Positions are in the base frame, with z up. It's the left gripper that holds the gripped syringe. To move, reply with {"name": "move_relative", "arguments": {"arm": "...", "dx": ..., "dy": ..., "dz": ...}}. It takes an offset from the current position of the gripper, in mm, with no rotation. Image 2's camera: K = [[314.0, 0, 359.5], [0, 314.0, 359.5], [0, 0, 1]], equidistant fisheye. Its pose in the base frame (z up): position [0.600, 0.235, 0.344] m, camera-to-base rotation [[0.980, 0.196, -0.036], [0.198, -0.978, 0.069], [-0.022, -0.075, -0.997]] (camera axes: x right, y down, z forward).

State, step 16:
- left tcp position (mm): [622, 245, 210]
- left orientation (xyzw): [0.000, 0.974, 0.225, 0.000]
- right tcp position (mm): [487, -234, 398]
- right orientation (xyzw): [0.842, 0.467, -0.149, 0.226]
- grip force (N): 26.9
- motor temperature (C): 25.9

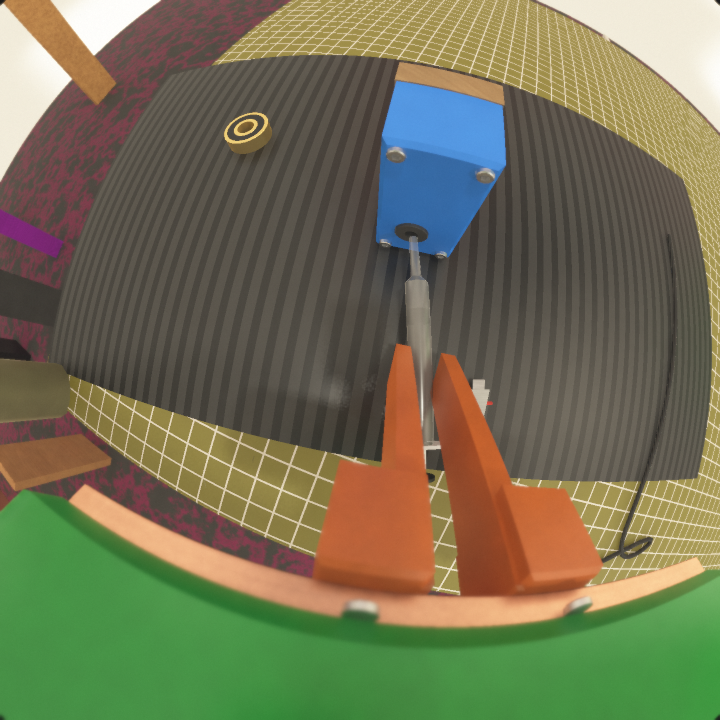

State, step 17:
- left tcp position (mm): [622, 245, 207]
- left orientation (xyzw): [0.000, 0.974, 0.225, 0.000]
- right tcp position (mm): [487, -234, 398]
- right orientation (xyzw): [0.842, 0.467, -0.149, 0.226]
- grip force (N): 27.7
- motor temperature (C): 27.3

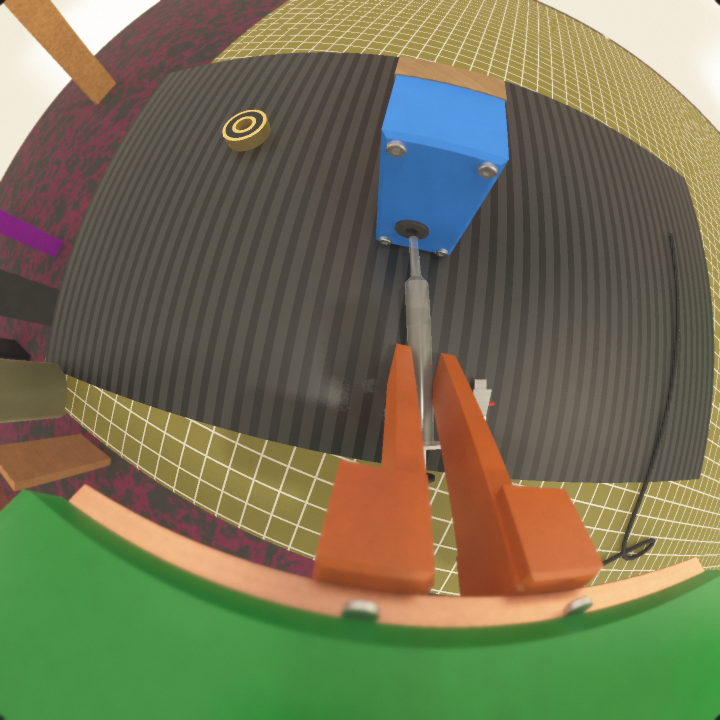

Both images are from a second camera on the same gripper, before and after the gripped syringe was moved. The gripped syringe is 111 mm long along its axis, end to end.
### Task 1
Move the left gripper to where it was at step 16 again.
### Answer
{"name": "move_relative", "arguments": {"arm": "left", "dx": 0, "dy": 0, "dz": 3}}

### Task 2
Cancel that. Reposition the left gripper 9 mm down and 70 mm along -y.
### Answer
{"name": "move_relative", "arguments": {"arm": "left", "dx": 0, "dy": -70, "dz": -9}}
